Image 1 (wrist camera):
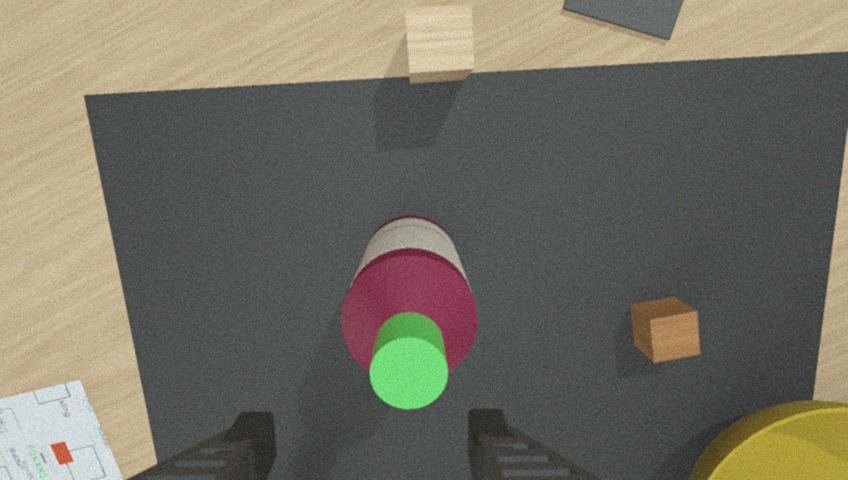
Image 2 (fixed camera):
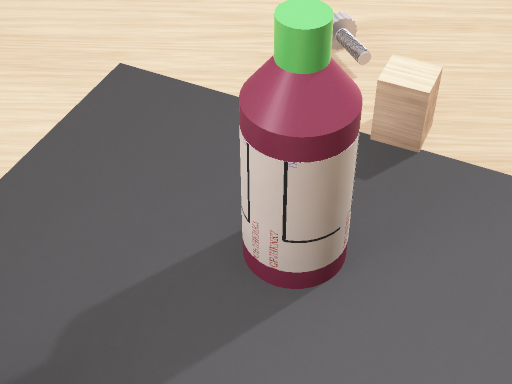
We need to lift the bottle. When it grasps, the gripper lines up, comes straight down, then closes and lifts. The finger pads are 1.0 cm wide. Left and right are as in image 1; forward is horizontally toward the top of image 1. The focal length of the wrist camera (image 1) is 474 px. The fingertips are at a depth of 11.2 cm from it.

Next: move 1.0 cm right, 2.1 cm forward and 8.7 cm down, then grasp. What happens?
The fingers miss it, and close on air.
